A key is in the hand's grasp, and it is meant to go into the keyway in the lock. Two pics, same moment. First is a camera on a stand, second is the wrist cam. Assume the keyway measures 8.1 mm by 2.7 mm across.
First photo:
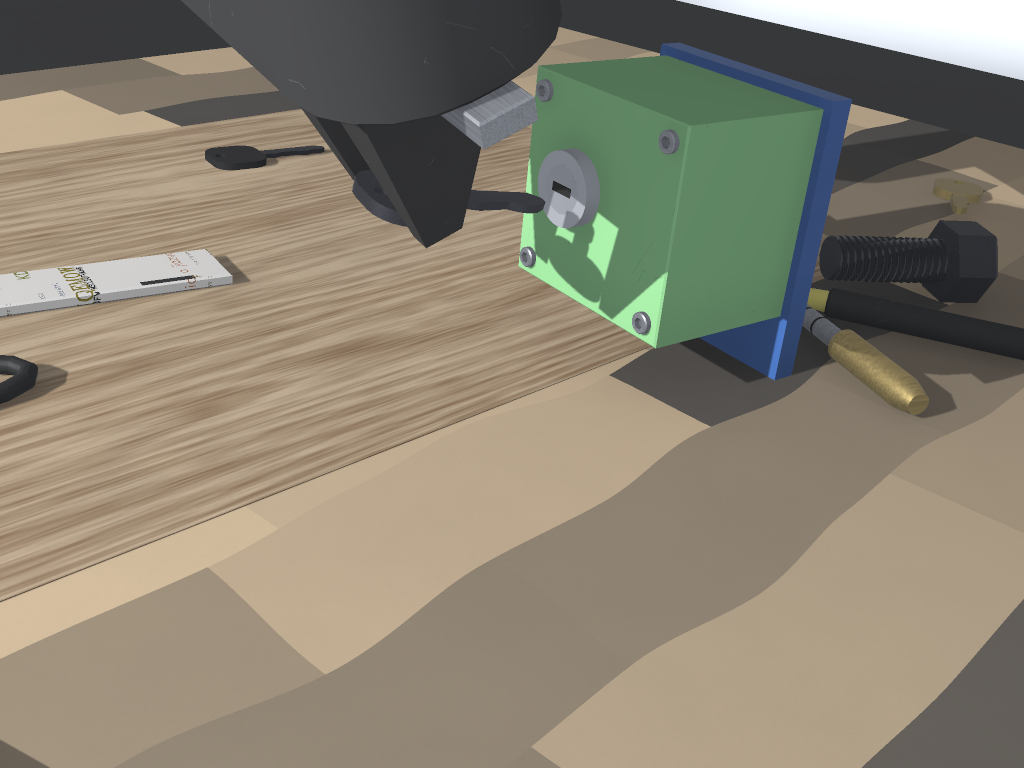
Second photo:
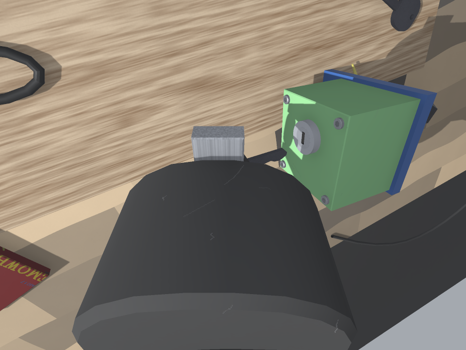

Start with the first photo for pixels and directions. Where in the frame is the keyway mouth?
(561, 189)
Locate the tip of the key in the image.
(542, 203)
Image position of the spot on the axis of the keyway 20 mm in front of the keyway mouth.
(502, 198)
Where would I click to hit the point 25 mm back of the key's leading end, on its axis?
(463, 200)
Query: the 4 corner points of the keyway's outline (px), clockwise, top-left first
(553, 180), (571, 189), (570, 198), (552, 189)
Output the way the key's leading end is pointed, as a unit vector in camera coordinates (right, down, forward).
[0.81, -0.06, 0.58]
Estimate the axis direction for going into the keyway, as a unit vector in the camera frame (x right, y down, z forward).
[0.81, -0.21, 0.55]
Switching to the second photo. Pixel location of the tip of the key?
(285, 152)
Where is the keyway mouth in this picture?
(303, 138)
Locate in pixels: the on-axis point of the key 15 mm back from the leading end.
(266, 158)
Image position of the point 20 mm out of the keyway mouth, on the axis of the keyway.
(274, 145)
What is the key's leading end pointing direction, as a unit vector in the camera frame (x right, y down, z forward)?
[0.86, -0.29, 0.43]
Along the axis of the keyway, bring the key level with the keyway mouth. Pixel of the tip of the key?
(301, 148)
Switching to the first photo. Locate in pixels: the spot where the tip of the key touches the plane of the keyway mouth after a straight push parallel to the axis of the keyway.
(577, 198)
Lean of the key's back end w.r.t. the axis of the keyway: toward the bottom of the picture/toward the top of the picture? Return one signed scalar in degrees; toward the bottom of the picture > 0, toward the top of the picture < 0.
-9
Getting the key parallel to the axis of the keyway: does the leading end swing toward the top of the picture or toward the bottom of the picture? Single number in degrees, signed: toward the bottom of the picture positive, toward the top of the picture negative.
-9
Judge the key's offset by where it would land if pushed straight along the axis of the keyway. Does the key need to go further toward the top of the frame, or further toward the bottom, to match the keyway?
Further toward the top
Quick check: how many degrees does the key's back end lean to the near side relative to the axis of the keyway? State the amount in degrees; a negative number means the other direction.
+1
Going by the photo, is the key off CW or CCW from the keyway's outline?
It's off 9° CW.
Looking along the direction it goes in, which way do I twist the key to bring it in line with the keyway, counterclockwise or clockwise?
Twist it 9° counterclockwise.
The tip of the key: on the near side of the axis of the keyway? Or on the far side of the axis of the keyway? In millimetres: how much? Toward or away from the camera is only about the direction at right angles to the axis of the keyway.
6.4 mm to the near side
